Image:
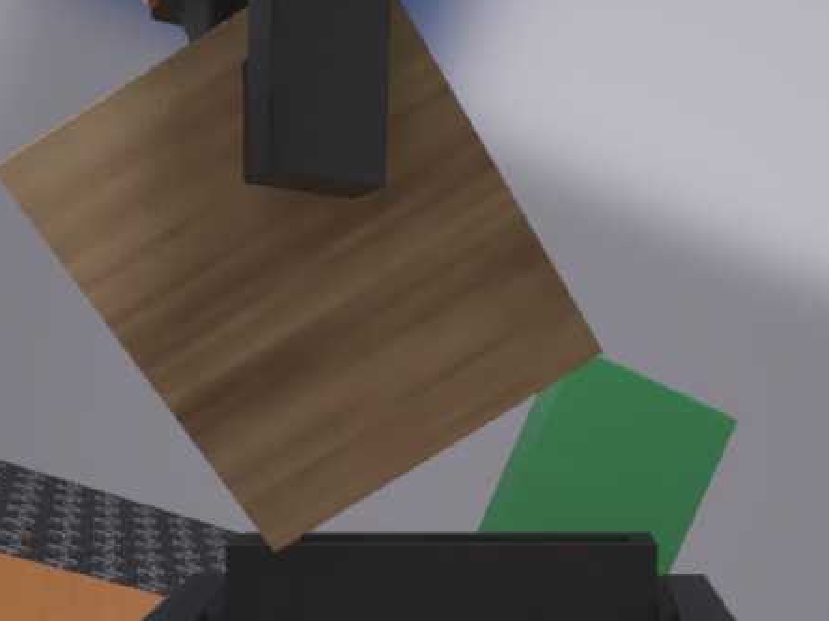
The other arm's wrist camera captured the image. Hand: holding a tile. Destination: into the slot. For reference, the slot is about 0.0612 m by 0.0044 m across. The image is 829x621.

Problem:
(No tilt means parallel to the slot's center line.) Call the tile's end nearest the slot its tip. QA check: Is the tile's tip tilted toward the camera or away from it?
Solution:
The tip is tilted 11° away from the camera.
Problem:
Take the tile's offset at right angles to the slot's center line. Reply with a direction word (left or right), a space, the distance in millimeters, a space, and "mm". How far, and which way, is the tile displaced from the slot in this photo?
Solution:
left 1 mm
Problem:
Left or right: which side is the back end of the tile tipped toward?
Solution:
Left
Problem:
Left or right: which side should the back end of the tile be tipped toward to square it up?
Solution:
Right
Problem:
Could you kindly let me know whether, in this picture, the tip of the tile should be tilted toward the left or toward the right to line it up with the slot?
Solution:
The tip should be tilted toward the left.
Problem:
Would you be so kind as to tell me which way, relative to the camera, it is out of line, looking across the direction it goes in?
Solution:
Toward the camera
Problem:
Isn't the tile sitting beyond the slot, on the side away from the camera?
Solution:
No
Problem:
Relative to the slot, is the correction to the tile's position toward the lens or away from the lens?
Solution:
Away from the lens
